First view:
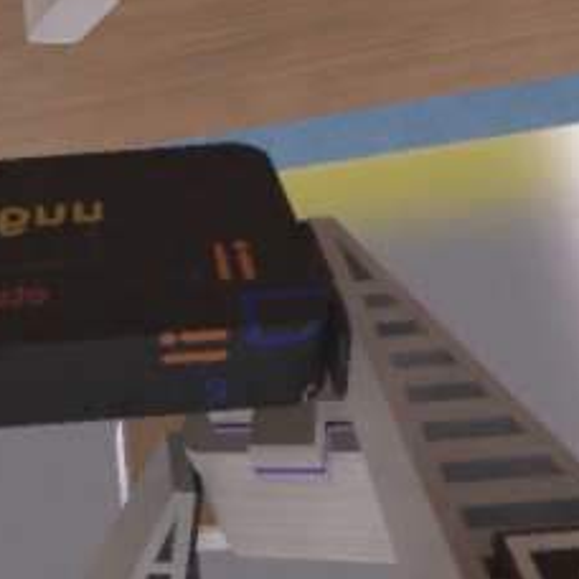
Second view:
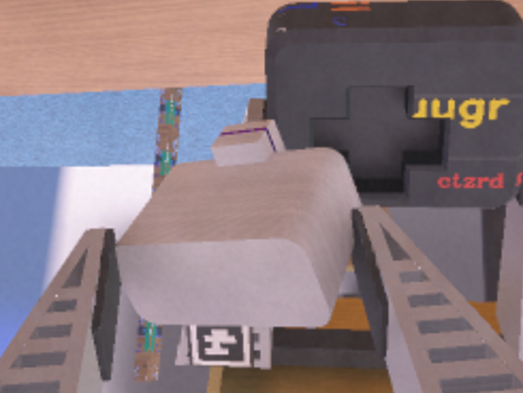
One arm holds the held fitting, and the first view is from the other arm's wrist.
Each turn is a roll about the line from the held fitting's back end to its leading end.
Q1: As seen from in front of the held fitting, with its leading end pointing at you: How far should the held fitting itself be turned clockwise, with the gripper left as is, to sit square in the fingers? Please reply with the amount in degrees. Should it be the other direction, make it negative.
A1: -19
